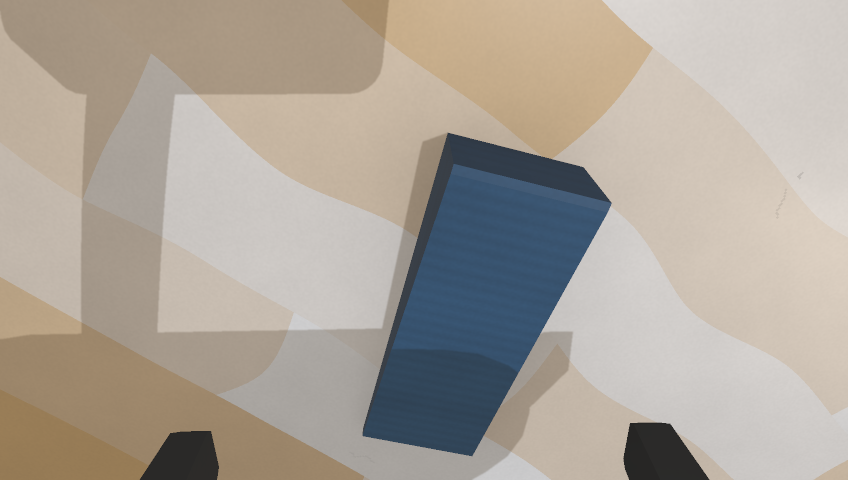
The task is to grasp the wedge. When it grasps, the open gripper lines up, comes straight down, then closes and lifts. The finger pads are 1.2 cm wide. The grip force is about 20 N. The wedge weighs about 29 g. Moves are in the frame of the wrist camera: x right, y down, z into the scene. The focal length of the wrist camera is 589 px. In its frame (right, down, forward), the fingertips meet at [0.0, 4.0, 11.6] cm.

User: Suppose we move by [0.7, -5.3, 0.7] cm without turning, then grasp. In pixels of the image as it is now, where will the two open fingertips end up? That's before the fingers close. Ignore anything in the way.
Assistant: [258, 183] and [646, 178]

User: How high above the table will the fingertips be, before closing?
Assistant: 0.8 cm

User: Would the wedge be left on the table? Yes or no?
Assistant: No

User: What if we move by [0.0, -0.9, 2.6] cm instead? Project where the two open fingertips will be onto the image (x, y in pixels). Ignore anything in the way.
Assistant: [253, 372] and [589, 366]

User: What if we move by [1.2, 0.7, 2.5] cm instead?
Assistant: [302, 442] and [641, 435]

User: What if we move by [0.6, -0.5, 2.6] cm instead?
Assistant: [279, 391] and [615, 385]

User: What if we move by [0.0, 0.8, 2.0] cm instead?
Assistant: [246, 452] and [596, 445]
